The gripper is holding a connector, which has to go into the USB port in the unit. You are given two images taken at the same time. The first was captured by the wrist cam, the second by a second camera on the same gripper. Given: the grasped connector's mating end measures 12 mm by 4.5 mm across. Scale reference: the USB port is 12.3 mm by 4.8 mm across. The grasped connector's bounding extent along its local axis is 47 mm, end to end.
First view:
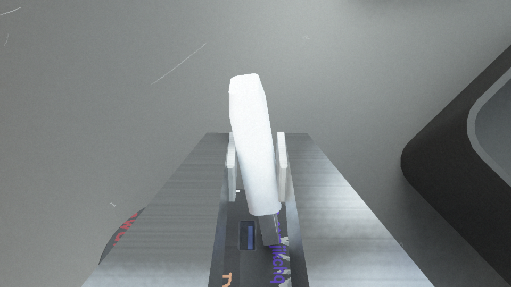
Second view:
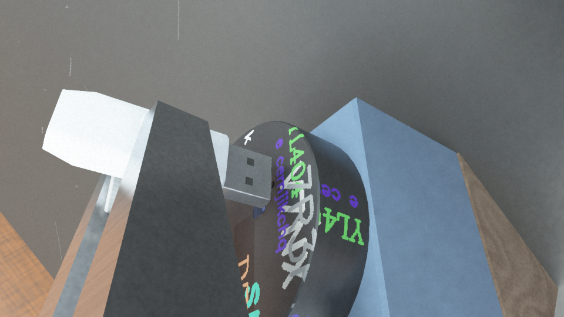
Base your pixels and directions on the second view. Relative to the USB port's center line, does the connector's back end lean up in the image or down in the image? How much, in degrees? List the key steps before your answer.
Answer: Leading end at [267, 182]
30 mm back along its center line: [140, 144]
If it were straight, that would be at [148, 137]
The difference has a component of 8.8 px down in the image
At about 4.85 px/mm, that's 8.8 / 4.85 = 1.8 mm
Its back end leans asin(1.8 / 30) = 3° that way, so its leading end points up in the image
Answer: 3° down
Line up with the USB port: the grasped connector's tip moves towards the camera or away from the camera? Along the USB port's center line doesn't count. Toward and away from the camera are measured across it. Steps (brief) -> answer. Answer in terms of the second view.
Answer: The second view: leading end at [267, 182], USB port at [259, 193]
The first view: leading end at [271, 231], USB port at [247, 235]
Let g be the gap along the axis, d the offset away from the second view's camera, and s the offset downward in the second view
s ≈ -3.2 mm
In the second view it looks -1.0 mm out along the axis: 0.87 g + 0.5 d + 0.01 s = -1.0
In the first view it looks 7.0 mm across the axis (right is positive): -0.8 d - 0.6 s = 7.0
Solving: g = 2.5 mm, d = -6.4 mm
Answer: Away
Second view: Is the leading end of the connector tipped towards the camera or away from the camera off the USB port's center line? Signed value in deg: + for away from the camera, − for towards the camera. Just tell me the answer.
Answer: -9
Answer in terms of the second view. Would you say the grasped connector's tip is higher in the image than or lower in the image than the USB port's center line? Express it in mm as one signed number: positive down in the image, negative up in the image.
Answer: -3.2
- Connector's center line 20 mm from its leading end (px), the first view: [260, 176]
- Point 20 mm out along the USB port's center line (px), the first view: [247, 182]
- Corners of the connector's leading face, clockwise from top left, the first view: [263, 219], [277, 217], [279, 244], [263, 246]
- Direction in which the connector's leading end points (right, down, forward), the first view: [0.16, 0.86, 0.48]
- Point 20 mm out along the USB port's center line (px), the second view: [187, 168]
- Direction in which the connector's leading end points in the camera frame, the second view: [0.88, 0.29, 0.38]
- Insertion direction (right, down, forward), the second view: [0.79, 0.33, 0.52]
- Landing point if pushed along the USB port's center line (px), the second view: [276, 185]
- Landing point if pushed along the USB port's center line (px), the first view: [270, 237]
